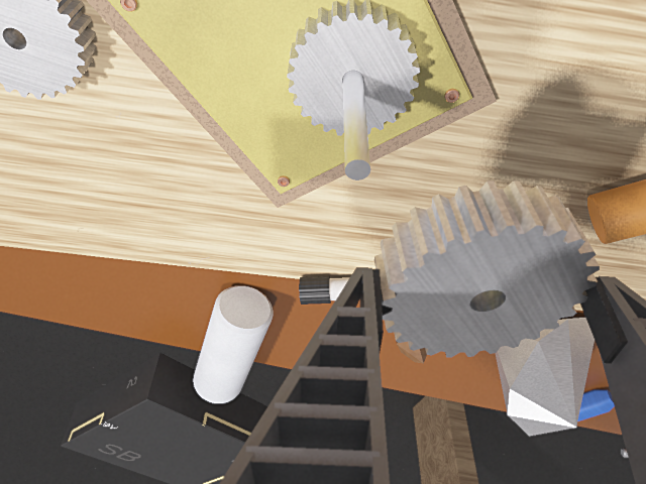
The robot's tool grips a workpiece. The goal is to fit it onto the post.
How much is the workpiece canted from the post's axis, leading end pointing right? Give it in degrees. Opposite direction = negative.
-5

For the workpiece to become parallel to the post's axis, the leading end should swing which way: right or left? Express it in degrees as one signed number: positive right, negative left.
+5

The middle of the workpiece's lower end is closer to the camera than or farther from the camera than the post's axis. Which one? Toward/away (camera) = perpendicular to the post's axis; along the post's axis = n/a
farther

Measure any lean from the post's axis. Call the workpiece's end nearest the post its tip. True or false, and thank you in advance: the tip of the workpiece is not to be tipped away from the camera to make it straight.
False

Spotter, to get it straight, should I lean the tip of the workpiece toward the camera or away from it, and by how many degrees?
Away from the camera, 2°
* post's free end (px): (357, 170)
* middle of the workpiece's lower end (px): (471, 257)
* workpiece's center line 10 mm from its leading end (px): (486, 296)
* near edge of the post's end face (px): (355, 159)
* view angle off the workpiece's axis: 52°
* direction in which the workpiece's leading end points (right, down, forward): [-0.07, -0.72, 0.69]
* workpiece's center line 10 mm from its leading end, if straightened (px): (481, 295)
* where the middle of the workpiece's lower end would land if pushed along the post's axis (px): (449, 172)
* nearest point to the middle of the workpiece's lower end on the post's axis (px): (362, 254)
